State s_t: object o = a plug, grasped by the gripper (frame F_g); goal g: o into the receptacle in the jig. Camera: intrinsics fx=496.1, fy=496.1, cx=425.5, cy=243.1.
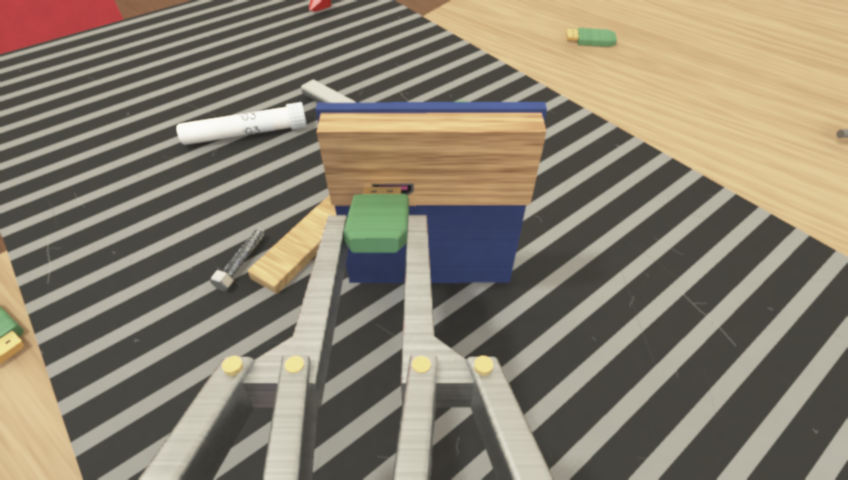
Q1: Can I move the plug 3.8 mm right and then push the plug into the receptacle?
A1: Not yet. Swing the plug's back end 19° to the far side, pivoting on its tip. Then make that move, and guide it straight in.
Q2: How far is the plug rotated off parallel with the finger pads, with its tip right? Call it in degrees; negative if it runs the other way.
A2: 0
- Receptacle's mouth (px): x=393, y=189
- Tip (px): x=382, y=192
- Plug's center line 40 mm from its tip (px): x=374, y=244
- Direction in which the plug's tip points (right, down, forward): [-0.01, -0.51, 0.86]
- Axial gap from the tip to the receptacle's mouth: 1.8 mm
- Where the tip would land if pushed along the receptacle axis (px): x=383, y=189
